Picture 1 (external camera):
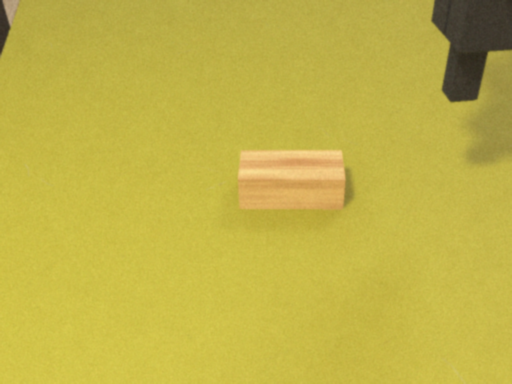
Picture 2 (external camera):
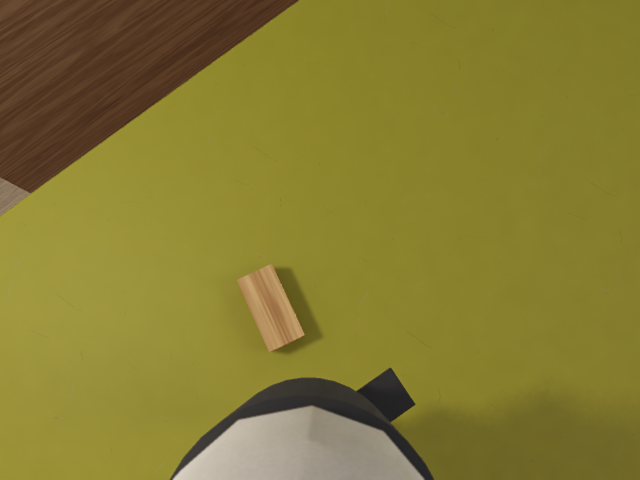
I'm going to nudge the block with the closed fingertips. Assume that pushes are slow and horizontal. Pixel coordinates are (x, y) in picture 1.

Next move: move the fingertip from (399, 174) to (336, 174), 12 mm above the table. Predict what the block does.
It slides along with almost no turn.
